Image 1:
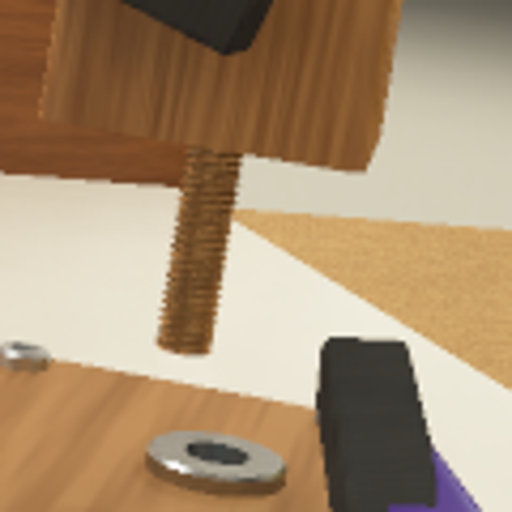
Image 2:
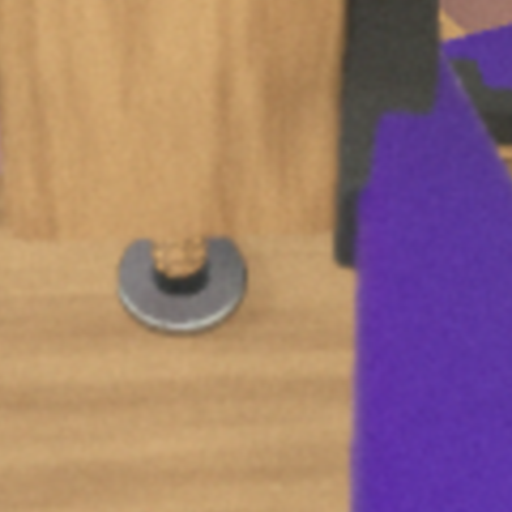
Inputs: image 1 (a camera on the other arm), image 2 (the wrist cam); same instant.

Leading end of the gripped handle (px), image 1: (183, 348)
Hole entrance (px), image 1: (217, 453)
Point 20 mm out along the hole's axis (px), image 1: (248, 264)
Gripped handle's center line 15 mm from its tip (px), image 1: (206, 204)
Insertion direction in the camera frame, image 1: [-0.14, 0.96, 0.26]
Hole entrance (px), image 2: (181, 271)
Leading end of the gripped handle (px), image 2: (179, 254)
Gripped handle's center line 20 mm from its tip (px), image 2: (174, 130)
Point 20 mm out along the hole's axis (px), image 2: (177, 157)
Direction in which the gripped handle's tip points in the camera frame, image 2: [-0.02, 0.72, 0.70]
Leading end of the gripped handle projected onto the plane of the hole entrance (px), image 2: (181, 310)
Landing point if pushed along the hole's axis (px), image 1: (168, 443)
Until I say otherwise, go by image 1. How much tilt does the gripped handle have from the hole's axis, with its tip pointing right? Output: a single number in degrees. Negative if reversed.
0
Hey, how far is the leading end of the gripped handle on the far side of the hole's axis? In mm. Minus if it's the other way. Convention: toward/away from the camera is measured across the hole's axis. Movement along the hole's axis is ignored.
0.6
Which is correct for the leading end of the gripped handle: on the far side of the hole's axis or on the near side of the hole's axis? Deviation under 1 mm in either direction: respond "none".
none
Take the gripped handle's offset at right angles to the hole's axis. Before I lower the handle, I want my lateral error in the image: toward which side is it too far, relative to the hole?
The left.
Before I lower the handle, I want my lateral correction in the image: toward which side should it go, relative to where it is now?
The right.
